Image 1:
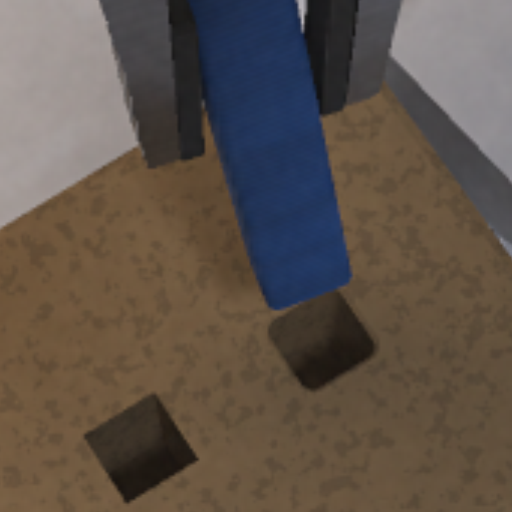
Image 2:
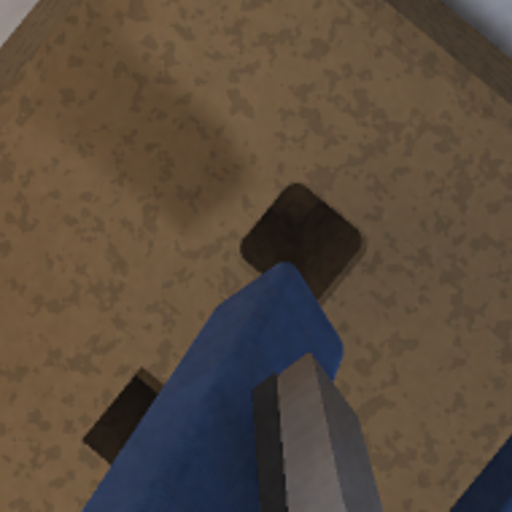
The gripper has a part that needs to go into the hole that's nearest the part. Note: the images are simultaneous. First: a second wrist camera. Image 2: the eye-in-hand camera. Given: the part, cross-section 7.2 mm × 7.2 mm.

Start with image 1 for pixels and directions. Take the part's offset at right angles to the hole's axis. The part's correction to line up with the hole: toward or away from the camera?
Toward
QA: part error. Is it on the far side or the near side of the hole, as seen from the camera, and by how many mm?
Far side, 1 mm
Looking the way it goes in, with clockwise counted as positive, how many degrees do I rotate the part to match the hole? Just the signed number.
-14
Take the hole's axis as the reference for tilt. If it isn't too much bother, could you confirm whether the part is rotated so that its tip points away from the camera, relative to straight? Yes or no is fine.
No
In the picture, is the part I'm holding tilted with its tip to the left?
No
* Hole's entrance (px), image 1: [321, 337]
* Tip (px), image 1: [299, 266]
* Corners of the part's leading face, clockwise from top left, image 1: [244, 250], [328, 218], [356, 283], [270, 316]
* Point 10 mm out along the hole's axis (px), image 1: [326, 290]
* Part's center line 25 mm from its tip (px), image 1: [241, 31]
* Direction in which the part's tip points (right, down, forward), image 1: [0.24, 0.41, 0.88]
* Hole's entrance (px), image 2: [301, 247]
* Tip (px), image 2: [278, 331]
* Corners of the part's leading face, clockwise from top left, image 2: [207, 311], [289, 254], [350, 353], [266, 410]
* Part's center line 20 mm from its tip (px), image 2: [209, 465]
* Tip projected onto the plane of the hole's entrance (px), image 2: [268, 242]
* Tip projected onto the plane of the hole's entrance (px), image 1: [295, 325]
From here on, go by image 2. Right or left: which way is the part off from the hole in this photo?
It's off to the left.
